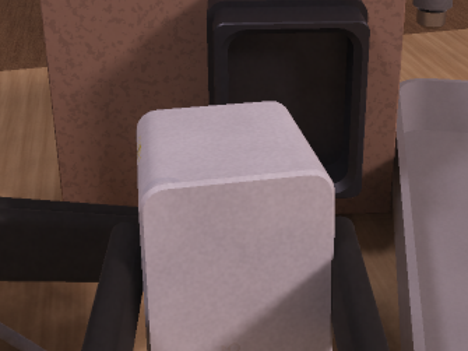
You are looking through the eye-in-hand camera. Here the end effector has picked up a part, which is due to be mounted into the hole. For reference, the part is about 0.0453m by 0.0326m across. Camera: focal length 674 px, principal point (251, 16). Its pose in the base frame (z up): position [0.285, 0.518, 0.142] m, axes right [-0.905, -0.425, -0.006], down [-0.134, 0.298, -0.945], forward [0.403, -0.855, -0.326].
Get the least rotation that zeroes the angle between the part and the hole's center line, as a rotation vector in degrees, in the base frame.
[-5, -3, -8]
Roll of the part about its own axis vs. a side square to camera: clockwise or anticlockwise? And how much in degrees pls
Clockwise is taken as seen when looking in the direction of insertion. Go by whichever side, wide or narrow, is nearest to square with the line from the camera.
clockwise, 11.4°
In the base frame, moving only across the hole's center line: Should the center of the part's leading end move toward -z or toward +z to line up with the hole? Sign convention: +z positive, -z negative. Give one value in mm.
-0.3
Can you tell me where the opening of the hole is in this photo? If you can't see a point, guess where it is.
(290, 115)
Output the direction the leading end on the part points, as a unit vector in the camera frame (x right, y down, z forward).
[-0.18, -0.23, 0.96]
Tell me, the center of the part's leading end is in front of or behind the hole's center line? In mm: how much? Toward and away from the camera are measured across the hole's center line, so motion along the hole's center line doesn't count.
in front, 1.8 mm
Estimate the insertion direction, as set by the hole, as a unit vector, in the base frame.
[0.46, -0.89, 0.00]
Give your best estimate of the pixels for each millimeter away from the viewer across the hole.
3.3
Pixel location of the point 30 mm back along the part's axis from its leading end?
(238, 286)
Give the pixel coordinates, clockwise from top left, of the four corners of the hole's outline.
(227, 37), (356, 34), (348, 187), (230, 190)
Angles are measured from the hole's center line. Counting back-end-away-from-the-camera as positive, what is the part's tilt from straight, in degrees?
-5.1 degrees
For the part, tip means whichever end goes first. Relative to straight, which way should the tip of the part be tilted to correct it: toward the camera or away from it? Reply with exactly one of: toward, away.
toward
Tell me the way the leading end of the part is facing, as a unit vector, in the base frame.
[0.58, -0.81, -0.10]
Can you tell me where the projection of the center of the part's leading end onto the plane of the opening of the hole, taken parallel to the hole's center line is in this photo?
(218, 116)
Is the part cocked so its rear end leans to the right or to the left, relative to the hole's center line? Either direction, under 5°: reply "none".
right
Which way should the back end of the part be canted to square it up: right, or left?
It should be canted left.
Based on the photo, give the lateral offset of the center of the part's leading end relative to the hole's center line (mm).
19.9 mm
